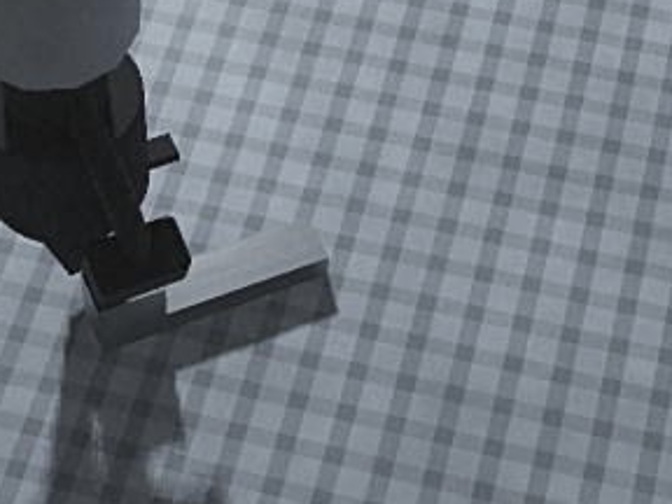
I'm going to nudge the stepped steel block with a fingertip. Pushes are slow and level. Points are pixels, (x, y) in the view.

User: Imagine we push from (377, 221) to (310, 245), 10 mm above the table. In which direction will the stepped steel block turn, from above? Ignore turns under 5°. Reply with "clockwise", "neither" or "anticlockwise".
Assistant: neither
